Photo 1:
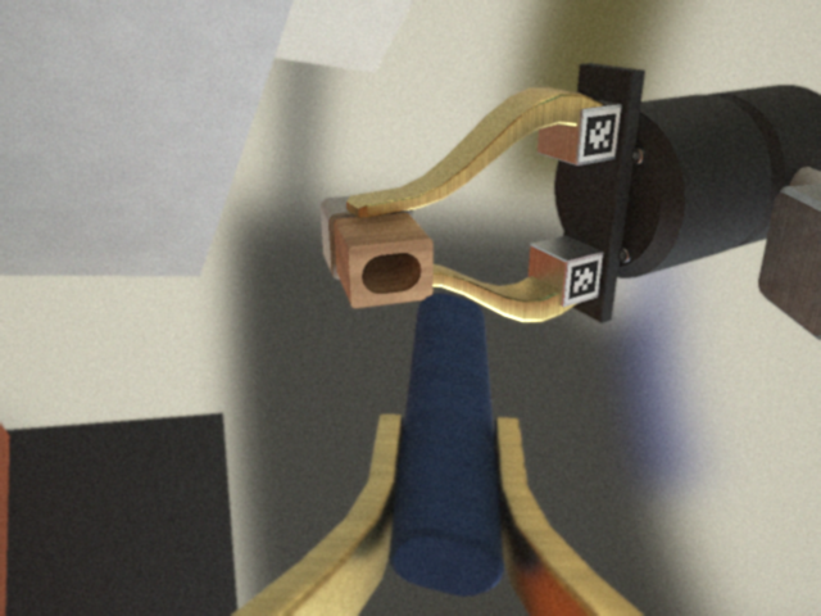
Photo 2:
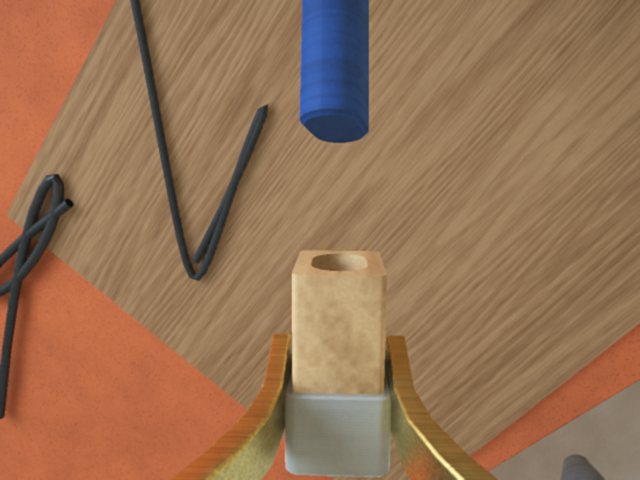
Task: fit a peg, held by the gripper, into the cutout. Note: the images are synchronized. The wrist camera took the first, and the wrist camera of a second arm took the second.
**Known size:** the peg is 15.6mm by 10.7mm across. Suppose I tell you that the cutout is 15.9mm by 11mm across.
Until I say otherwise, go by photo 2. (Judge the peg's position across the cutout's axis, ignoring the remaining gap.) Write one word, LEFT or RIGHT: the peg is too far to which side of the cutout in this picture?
LEFT
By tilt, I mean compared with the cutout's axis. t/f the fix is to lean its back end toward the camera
true
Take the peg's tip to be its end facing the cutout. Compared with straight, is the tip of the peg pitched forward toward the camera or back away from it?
The tip is pitched forward toward the camera.
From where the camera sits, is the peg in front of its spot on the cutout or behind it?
in front
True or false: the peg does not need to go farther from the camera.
False
